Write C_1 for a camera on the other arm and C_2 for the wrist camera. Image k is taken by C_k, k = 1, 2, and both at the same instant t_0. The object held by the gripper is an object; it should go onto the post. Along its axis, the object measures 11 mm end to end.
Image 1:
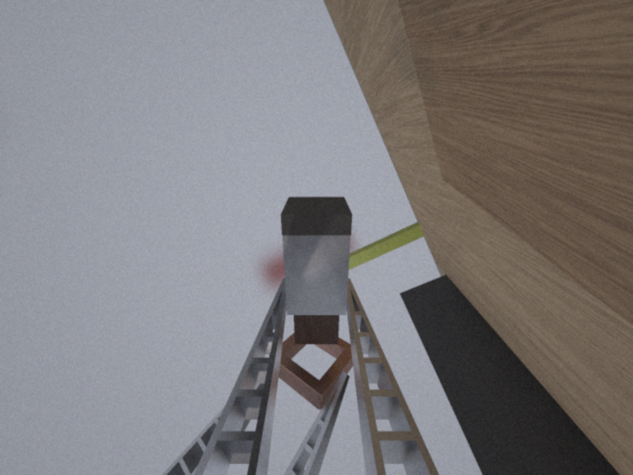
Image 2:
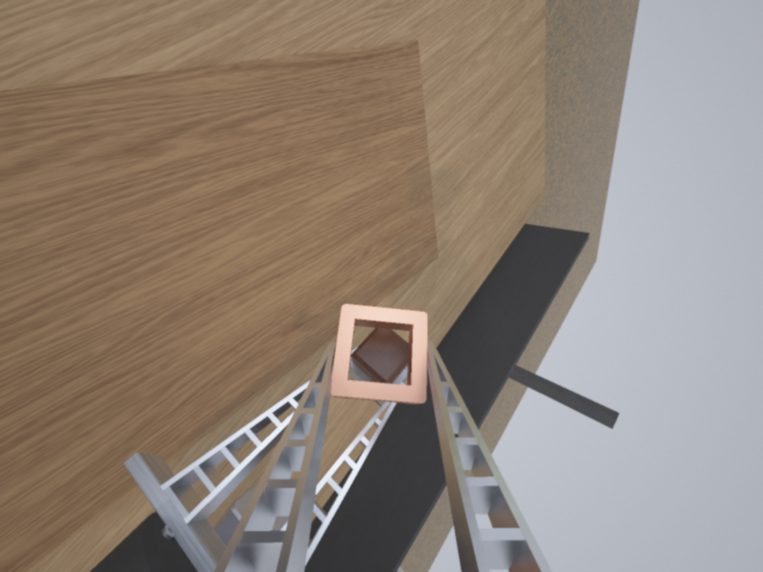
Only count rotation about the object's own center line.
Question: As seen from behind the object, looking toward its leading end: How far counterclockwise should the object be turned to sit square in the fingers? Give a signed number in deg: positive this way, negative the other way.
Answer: 5
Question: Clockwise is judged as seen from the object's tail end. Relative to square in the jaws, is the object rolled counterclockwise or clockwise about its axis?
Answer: Clockwise
